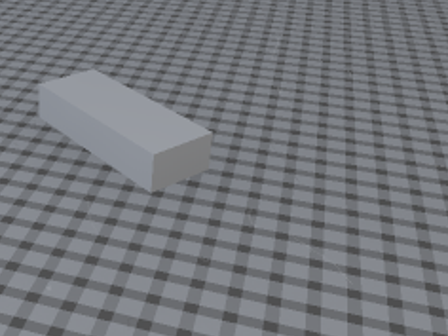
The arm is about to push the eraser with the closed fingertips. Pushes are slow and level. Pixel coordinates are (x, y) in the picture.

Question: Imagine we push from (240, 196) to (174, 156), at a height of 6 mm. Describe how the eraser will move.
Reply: It slides along with almost no turn.

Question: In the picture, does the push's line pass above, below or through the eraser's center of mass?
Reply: Through it

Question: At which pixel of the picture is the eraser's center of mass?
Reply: (119, 124)
